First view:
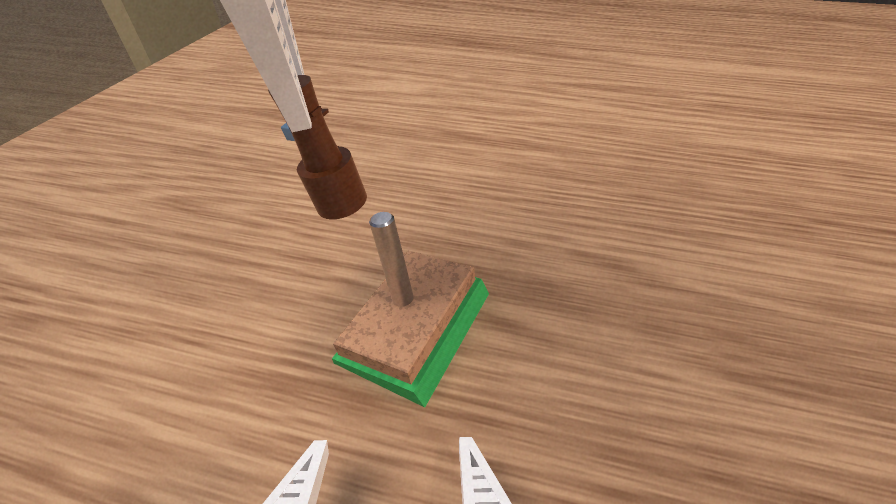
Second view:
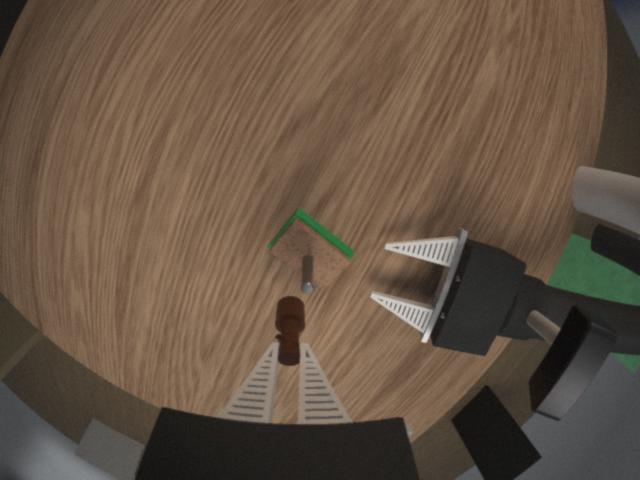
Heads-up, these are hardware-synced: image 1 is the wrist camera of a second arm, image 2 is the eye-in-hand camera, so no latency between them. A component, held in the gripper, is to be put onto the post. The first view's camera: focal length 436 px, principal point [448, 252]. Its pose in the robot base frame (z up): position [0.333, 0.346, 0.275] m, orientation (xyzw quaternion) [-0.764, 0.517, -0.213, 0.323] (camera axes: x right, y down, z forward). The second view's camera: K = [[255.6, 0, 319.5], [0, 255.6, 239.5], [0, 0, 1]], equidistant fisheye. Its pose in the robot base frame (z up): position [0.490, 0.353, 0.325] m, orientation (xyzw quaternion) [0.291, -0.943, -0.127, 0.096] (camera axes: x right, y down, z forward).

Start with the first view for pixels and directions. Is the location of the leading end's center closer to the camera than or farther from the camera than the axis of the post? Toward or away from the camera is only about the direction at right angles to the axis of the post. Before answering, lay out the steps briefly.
The first view: leading end at [342, 202], post at [381, 218]
The second view: leading end at [290, 306], post at [307, 288]
Let g be the gap along the axis, d the offset away from the first view's camera, and s the offset to the right in the first view
s ≈ -11.9 mm
In the first view it looks 9.0 mm out along the axis: 0.82 g + 0.57 d + 0.03 s = 9.0
In the second view it looks -11.2 mm across the axis (right is positive): -0.99 d - 0.13 s = -11.2
Solving: g = 2.5 mm, d = 12.9 mm
Answer: Farther

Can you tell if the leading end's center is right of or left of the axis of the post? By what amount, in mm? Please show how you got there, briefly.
Leading end at [342, 202], post at [381, 218]
Gap along the axis ≈ 2.5 mm
Pushed straight on, it lands at [344, 208]
Its miss has a component of 32.6 px left
Scale that way ≈ 2.74 px/mm
Offset = 32.6 / 2.74 = 11.9 mm
Answer: 11.9 mm left

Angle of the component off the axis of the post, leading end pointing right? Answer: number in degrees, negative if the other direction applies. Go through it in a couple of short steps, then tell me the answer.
Leading end at [342, 202]
30 mm back along its center line: [310, 131]
If it were straight, that would be at [317, 128]
The difference has a component of 7.3 px left
At about 3.12 px/mm, that's 7.3 / 3.12 = 2.3 mm
Its tail end leans asin(2.3 / 30) = 4° that way, so its leading end points right
Answer: 4

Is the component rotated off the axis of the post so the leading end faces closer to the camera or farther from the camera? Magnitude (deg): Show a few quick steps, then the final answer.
Leading end at [342, 202]
30 mm back along its center line: [310, 131]
If it were straight, that would be at [317, 128]
The difference has a component of 1.2 px closer to the camera
At about 1.23 px/mm, that's 1.2 / 1.23 = 1.0 mm
Its tail end leans asin(1.0 / 30) = 2° that way, so its leading end points farther from the camera
Answer: 2 degrees farther
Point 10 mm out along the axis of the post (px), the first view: [374, 195]
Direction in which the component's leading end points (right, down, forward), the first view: [0.18, 0.70, 0.69]
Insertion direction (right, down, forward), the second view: [-0.03, -0.38, 0.92]
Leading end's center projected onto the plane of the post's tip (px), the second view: [290, 304]
